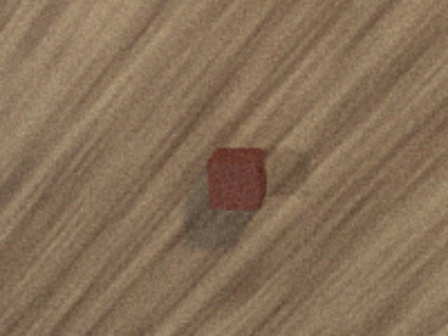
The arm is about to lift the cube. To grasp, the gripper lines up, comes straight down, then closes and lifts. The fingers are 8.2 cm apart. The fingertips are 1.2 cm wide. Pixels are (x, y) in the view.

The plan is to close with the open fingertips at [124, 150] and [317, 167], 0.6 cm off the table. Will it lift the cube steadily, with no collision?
Yes
